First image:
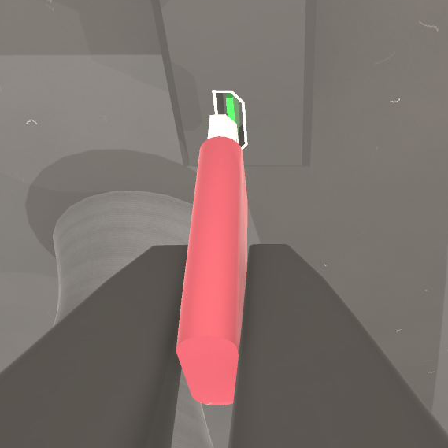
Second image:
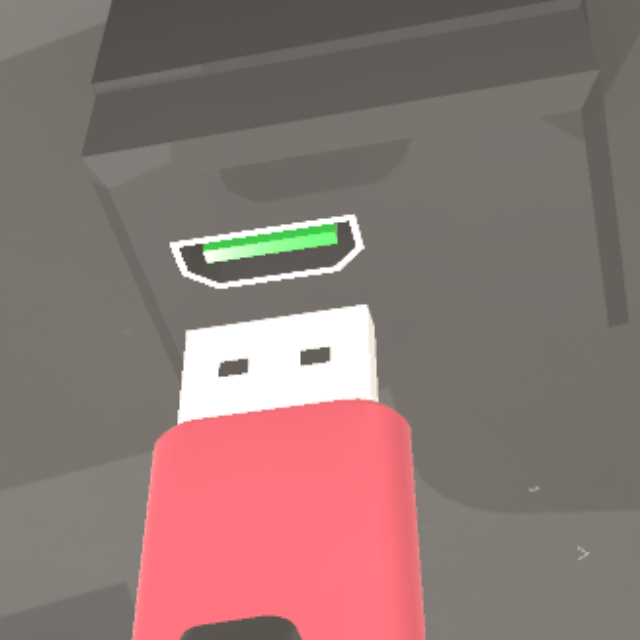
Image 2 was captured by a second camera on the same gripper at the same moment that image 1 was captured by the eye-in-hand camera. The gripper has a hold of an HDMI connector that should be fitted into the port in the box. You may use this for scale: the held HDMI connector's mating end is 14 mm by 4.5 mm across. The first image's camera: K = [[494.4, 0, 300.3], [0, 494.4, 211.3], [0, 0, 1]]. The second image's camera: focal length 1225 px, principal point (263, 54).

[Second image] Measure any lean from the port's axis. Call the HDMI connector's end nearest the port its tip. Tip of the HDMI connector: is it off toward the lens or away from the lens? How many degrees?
Toward the lens, 3°
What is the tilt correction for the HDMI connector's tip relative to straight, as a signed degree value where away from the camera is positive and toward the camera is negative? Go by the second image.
+3°
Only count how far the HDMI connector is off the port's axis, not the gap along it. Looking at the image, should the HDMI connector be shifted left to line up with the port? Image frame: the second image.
Yes
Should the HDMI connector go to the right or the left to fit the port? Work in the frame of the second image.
It should go to the left.
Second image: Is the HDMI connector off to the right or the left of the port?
It's off to the right.
